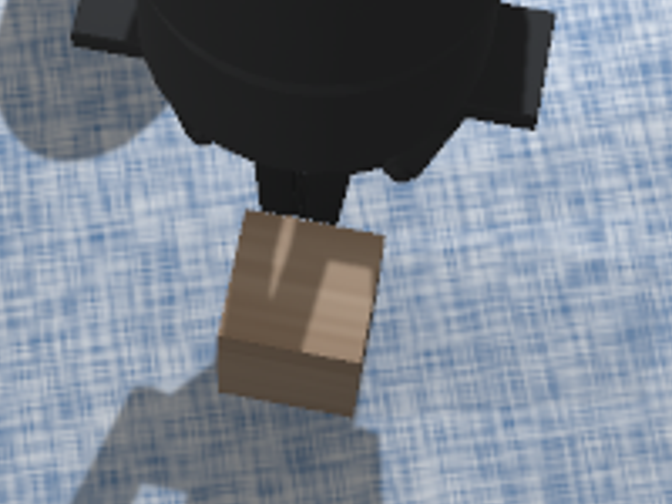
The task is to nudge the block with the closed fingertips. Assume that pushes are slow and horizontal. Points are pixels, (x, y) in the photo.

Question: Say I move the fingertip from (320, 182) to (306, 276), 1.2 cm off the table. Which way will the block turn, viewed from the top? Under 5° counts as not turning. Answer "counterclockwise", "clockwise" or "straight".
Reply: straight

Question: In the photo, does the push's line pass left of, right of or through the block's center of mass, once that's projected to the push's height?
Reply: Through it

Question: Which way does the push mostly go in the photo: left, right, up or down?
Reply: down
